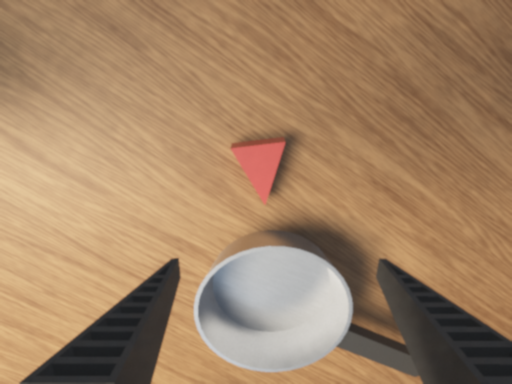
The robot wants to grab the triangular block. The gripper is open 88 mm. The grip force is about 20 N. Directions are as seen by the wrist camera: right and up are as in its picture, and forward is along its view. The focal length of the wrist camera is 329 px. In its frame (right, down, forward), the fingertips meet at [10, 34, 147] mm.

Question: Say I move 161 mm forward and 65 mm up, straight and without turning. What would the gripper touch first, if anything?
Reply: The table

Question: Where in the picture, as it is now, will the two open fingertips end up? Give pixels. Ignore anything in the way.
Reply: [219, 158] and [313, 158]

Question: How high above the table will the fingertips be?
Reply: -21 mm

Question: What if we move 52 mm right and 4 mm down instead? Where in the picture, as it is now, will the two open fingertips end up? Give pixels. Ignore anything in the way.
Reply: [296, 275] and [494, 276]

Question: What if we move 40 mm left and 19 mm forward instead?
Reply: [109, 259] and [284, 259]

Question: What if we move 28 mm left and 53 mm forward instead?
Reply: [154, 247] and [299, 247]
